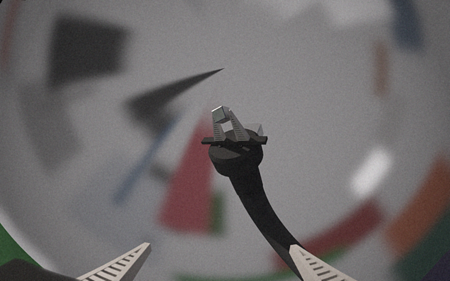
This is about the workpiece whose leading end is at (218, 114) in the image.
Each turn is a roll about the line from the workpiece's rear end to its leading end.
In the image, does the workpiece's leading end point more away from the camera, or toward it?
toward
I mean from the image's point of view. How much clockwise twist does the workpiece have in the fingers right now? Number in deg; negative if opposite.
-19
